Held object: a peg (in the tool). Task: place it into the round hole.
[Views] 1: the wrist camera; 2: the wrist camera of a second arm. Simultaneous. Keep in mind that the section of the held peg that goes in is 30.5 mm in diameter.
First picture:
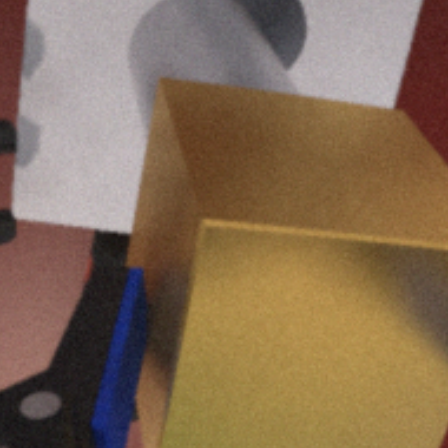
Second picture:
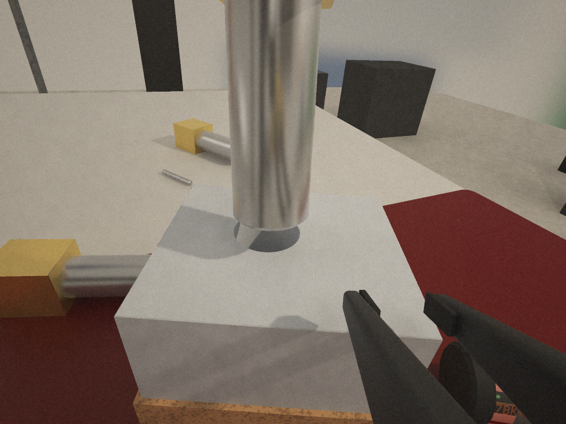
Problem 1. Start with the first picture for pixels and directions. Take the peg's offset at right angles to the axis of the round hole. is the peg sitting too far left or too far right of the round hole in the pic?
too far left
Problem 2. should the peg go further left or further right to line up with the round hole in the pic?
further right
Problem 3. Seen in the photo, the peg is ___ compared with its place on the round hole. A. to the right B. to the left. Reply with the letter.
B
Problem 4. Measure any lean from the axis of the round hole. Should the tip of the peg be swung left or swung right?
It should be swung right.
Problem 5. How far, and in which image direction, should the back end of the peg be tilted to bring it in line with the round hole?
10° to the left
